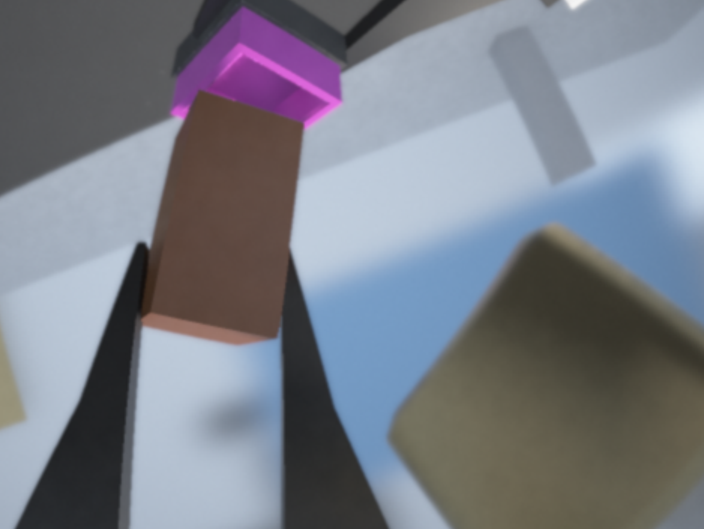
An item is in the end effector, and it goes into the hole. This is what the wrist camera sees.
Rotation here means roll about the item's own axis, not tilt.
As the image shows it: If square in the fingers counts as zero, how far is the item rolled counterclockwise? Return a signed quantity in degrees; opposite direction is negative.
-20
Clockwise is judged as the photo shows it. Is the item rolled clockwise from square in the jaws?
Yes
